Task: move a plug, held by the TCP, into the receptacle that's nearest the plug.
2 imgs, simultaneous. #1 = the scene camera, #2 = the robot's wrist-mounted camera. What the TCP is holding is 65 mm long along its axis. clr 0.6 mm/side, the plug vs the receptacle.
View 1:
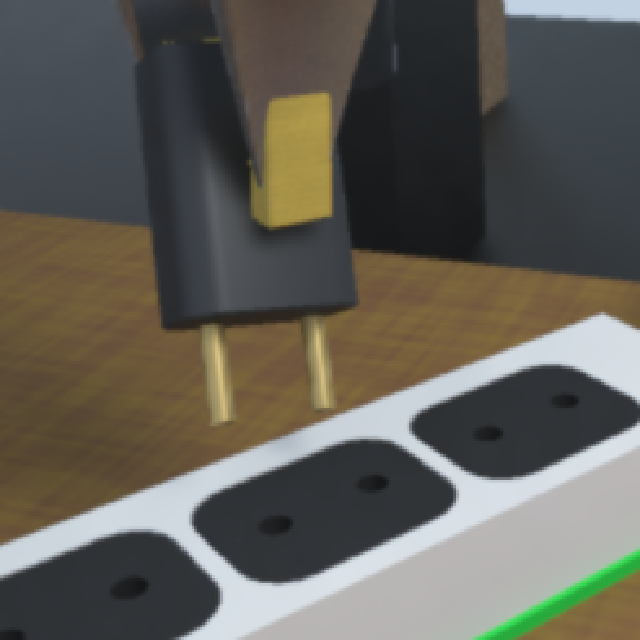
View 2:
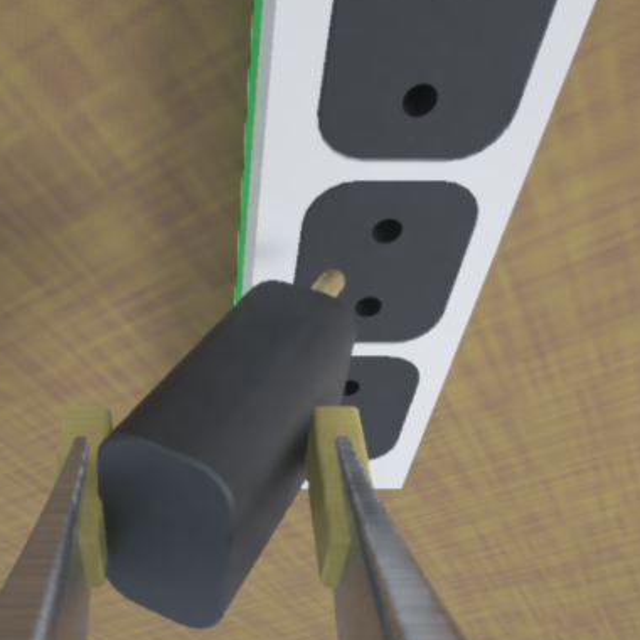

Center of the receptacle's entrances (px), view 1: (325, 503)
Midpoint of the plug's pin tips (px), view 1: (274, 418)
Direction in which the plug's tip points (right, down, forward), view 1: [0.15, 0.98, -0.15]
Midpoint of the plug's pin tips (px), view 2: (325, 324)
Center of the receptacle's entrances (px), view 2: (377, 271)
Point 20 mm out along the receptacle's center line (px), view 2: (393, 343)
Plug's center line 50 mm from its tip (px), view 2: (208, 477)
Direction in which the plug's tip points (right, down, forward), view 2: [0.46, -0.57, 0.68]
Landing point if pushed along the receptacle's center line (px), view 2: (318, 279)
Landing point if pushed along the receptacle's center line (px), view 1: (281, 481)

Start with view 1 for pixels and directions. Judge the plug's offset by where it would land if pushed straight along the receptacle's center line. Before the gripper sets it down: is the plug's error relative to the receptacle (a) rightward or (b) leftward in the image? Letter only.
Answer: b

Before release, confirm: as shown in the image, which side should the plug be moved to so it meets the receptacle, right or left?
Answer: Right

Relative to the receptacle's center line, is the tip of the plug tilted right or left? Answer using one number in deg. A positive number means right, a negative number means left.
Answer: +1

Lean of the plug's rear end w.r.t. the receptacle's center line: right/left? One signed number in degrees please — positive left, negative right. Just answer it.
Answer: +1

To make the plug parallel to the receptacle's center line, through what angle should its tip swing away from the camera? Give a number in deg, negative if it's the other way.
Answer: +31

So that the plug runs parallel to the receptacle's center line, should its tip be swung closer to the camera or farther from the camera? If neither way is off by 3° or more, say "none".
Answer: Farther

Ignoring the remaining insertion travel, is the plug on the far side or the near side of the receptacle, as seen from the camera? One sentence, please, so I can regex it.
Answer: It is on the far side.
